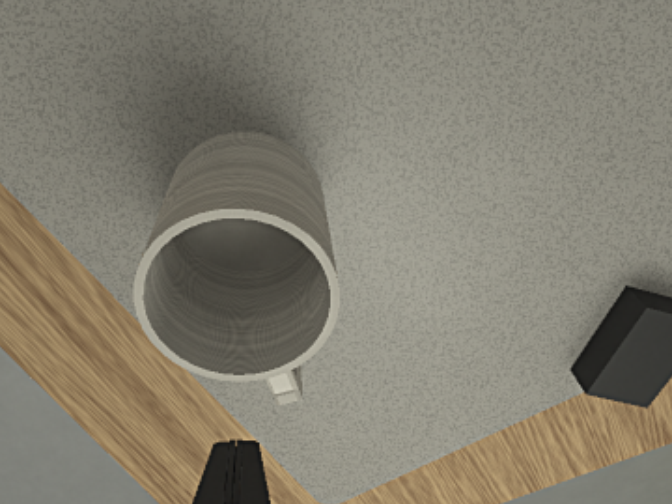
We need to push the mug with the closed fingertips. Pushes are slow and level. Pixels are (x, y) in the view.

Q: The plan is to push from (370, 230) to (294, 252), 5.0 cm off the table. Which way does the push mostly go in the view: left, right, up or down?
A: left

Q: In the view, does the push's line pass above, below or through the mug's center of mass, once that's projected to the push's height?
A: Through it

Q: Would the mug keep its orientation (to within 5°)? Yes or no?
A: Yes
